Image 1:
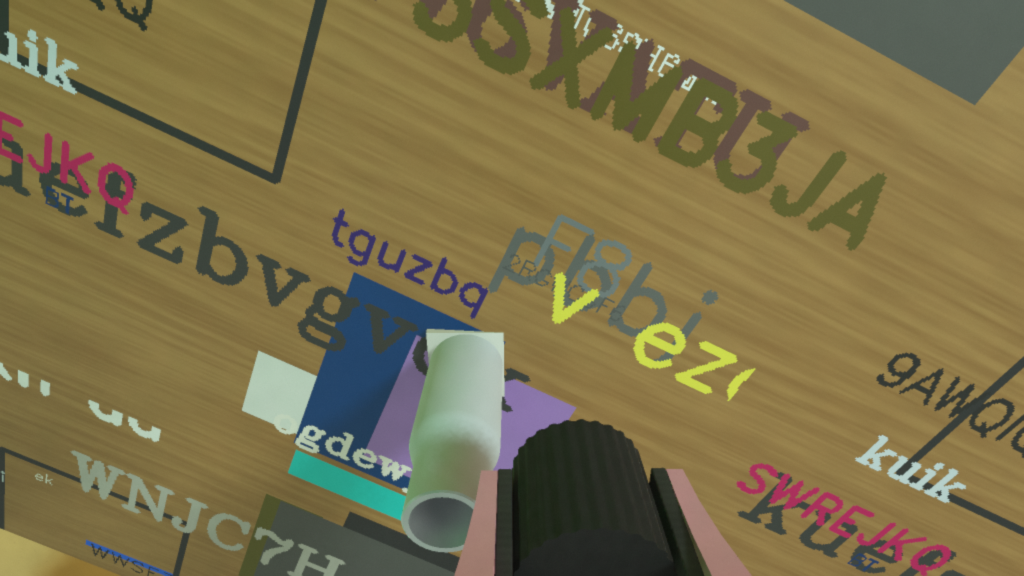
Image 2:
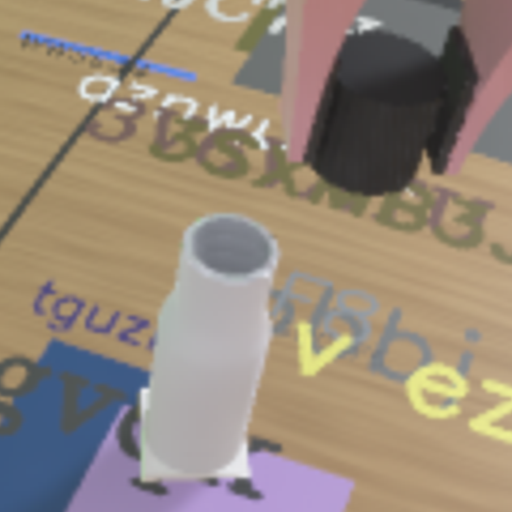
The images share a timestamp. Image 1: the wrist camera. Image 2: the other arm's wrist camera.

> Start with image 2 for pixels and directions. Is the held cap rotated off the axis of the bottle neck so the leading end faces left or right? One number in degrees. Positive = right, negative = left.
0
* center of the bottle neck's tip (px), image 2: [231, 246]
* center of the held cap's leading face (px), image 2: [360, 155]
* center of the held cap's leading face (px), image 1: [576, 471]
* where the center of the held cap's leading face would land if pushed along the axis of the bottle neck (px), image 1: [572, 445]
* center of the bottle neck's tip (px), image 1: [444, 523]
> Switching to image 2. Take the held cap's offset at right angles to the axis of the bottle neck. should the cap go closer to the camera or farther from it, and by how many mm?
closer to the camera, 26.5 mm
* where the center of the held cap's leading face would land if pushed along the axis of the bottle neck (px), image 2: [352, 180]
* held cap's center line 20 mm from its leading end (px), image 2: [384, 76]
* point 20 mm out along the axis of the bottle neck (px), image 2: [247, 165]
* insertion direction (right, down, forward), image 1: [0.00, -0.42, 0.91]
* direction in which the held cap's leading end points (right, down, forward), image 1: [0.00, -0.42, 0.91]
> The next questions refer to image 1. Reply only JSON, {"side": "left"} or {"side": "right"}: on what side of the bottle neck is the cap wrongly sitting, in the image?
{"side": "right"}
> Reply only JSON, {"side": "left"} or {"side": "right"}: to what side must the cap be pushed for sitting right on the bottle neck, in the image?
{"side": "left"}
